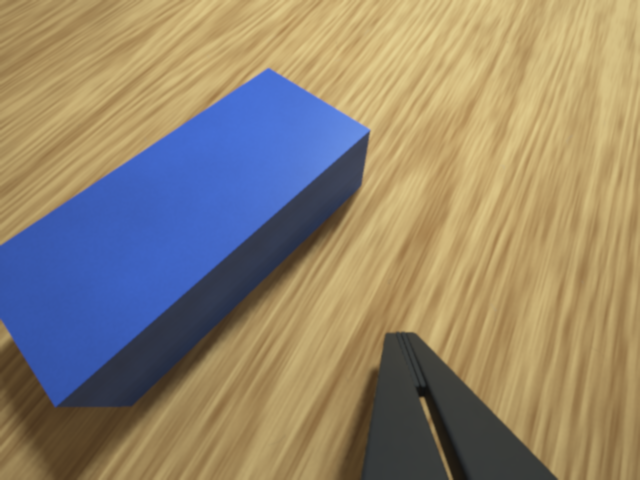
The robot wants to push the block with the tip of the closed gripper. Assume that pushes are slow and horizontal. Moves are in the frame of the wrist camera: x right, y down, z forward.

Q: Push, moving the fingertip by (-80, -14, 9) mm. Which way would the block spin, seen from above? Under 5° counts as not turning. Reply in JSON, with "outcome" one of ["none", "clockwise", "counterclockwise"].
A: {"outcome": "clockwise"}

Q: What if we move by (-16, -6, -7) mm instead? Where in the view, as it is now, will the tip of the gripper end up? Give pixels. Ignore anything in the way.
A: (349, 323)
